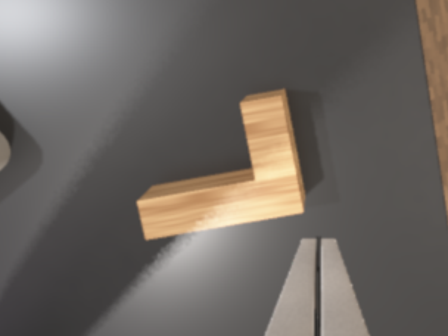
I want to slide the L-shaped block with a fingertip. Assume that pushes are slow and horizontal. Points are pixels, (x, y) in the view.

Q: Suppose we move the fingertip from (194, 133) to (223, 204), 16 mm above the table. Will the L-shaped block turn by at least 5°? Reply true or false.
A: true
